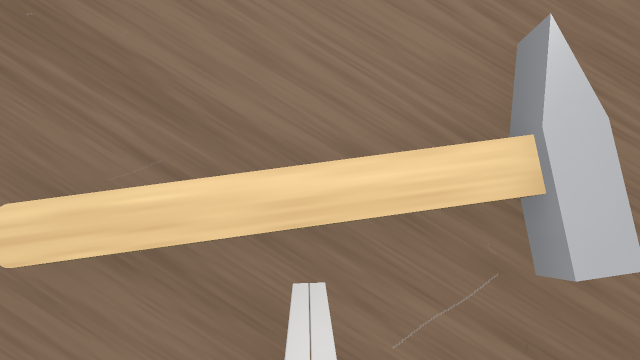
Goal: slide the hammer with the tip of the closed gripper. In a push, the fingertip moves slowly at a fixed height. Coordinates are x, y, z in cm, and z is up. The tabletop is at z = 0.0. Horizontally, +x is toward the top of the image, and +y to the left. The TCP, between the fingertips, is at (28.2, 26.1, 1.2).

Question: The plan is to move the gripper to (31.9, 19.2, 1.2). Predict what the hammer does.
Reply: It slides, and turns clockwise by about 10° (seen from above).

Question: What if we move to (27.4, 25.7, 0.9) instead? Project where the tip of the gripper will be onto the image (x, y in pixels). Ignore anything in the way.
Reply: (319, 321)

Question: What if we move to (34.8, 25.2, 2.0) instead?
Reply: (336, 103)

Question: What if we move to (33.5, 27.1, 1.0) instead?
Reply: (281, 147)

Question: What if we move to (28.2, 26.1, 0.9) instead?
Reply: (309, 296)

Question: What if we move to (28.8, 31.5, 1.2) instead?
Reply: (150, 280)
